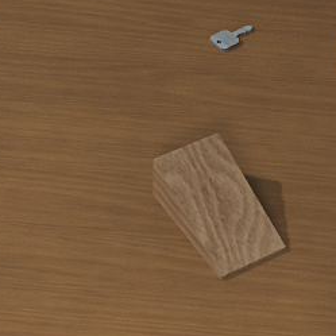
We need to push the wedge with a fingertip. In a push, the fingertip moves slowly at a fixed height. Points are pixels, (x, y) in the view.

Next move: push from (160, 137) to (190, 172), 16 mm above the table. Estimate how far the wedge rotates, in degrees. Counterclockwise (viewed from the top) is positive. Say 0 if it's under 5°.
0
